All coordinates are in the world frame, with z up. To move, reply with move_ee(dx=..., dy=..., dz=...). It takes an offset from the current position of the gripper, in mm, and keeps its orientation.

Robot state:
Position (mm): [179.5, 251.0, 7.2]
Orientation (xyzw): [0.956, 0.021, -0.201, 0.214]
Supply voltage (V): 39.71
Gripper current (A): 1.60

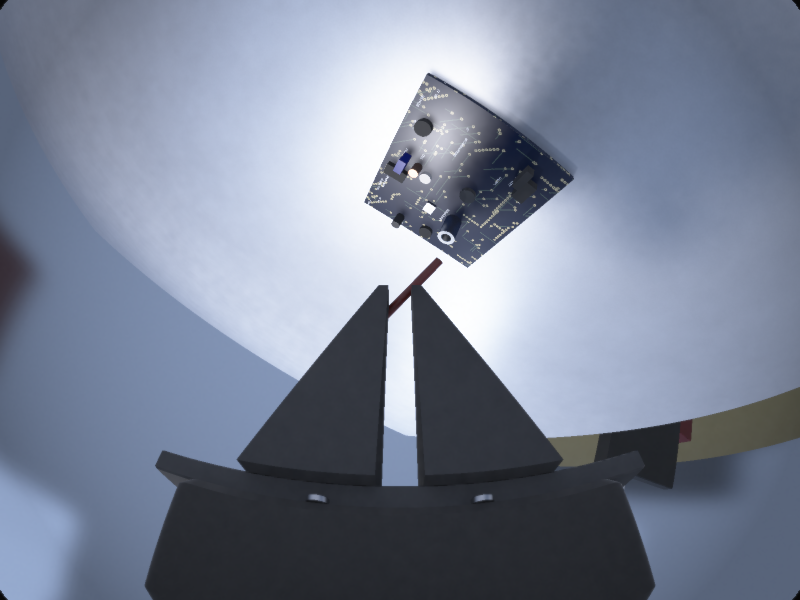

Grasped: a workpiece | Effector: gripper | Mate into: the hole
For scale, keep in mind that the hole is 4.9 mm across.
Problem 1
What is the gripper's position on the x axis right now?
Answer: 179.5 mm
